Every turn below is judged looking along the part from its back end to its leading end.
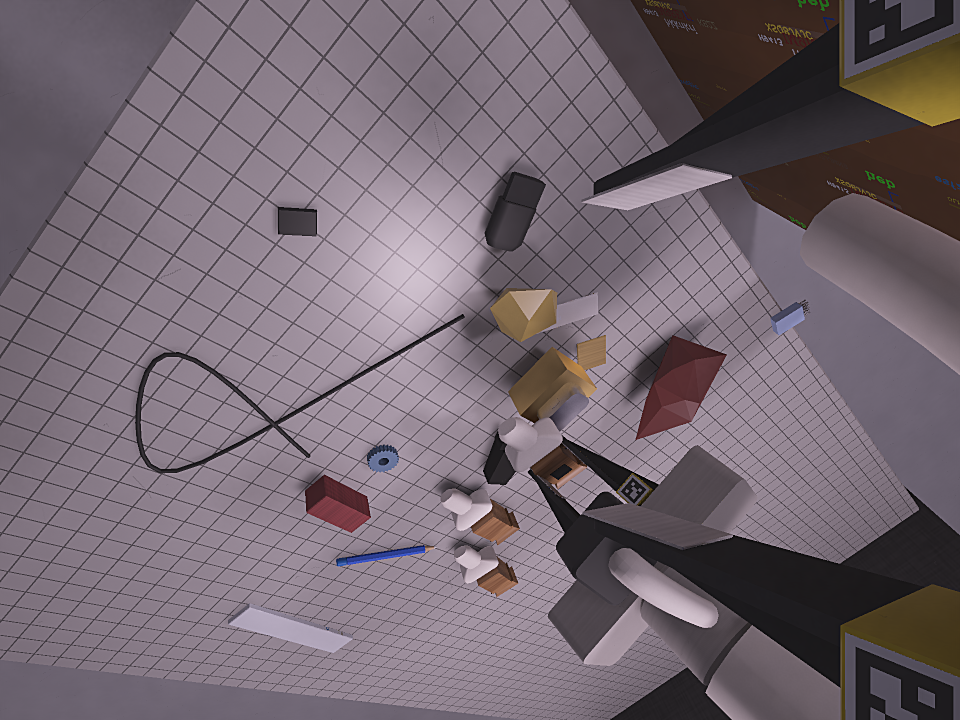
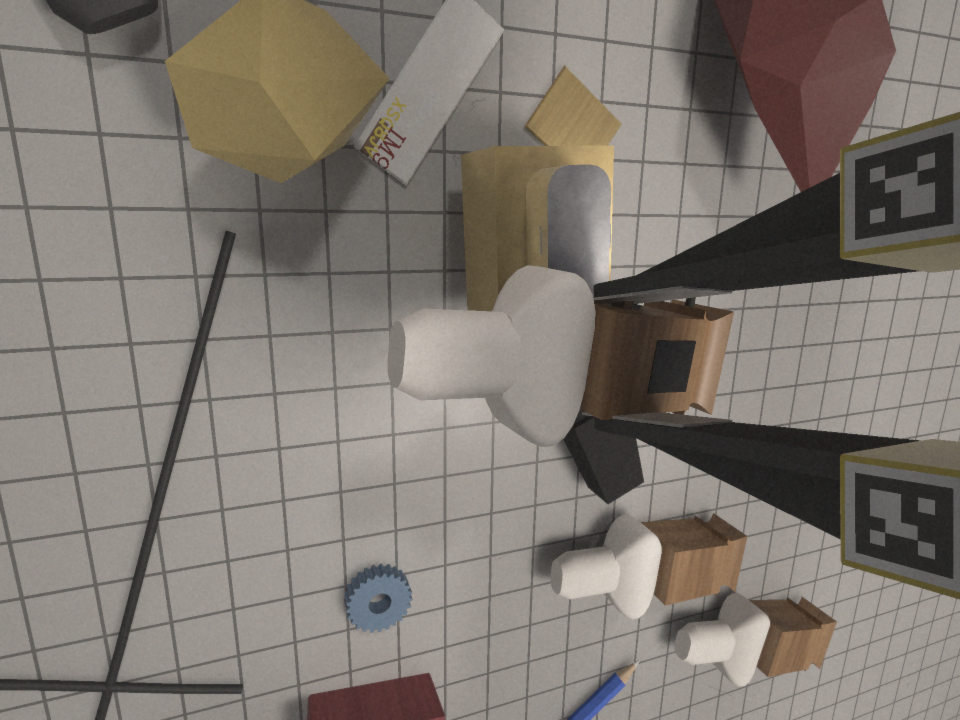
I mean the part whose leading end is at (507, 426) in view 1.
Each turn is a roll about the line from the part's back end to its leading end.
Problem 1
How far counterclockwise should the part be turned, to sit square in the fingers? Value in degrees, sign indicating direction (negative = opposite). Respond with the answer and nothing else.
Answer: -14
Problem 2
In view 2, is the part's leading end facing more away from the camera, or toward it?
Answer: toward
